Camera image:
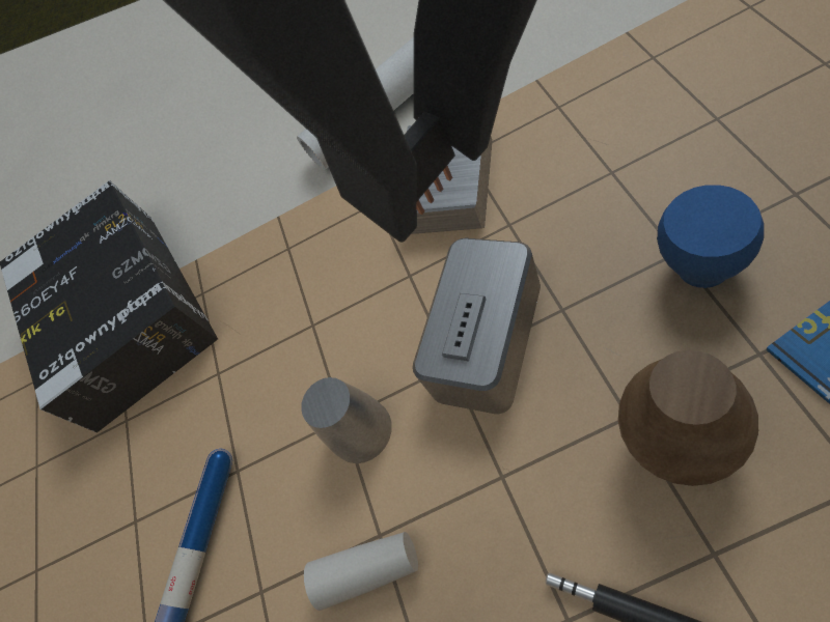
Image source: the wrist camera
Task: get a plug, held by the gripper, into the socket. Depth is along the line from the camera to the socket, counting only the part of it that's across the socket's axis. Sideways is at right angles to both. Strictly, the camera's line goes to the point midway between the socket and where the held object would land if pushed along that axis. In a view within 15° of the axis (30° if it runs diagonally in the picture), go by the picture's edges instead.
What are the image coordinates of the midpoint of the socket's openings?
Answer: (463, 324)
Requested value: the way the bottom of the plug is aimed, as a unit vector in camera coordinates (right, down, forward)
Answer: [0.30, 0.42, 0.86]
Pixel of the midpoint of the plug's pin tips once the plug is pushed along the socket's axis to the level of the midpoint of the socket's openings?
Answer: (488, 325)
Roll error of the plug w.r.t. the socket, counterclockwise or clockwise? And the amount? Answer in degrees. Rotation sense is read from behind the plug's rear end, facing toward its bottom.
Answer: 24° clockwise
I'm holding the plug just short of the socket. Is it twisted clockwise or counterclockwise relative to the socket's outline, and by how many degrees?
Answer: Clockwise, 24 degrees.
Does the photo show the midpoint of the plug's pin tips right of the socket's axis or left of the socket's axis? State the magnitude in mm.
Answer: 7.1 mm right
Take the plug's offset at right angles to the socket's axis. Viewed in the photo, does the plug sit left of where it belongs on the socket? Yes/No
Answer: No
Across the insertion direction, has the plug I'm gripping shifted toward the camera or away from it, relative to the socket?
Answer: It has shifted toward the camera.
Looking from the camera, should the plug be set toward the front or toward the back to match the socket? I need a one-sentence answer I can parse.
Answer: It should be set toward the back.
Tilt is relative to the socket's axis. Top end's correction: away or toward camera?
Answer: away
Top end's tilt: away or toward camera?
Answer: toward
